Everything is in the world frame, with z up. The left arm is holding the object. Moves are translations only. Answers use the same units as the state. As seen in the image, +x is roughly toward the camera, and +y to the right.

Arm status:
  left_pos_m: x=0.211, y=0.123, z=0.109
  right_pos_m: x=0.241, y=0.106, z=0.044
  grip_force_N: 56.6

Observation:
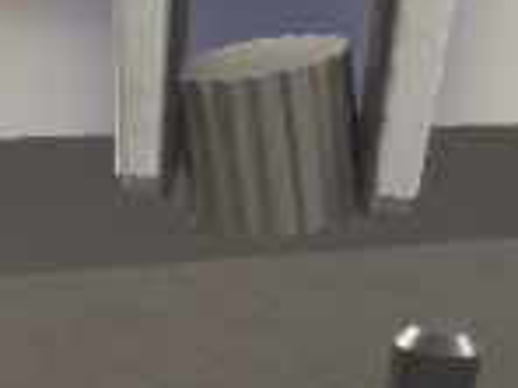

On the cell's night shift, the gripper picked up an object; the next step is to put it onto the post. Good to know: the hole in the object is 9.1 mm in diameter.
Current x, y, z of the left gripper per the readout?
x=0.211, y=0.123, z=0.109
